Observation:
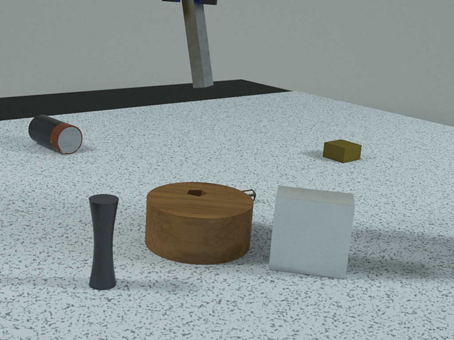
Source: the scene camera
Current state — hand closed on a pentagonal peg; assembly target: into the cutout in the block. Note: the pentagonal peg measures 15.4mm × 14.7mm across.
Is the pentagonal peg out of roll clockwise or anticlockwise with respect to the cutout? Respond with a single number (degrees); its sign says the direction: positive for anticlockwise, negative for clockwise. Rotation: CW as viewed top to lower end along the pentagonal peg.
1
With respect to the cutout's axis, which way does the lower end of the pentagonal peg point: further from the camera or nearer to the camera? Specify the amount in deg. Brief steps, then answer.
If it were straight, the pentagonal peg would be seen about 80° from end-on
It's seen about 81° from end-on
Its top leans 81 - 80 = 1° further from the camera, so its lower end points nearer to the camera
Final answer: nearer, 1 degree
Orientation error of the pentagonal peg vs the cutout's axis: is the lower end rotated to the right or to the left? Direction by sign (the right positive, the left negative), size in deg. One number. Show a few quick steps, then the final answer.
Lower end at (202, 86)
50 mm back along its center line: (193, 17)
If it were straight, that would be at (206, 17)
The difference has a component of 12.9 px to the left
At about 1.38 px/mm, that's 12.9 / 1.38 = 9.3 mm
Its top leans asin(9.3 / 50) = 11° that way, so its lower end points to the right
Final answer: 11
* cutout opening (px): (196, 192)
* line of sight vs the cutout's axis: 71 degrees
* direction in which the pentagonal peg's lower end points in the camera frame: [0.12, 0.95, 0.28]
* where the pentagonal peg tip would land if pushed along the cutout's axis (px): (196, 193)
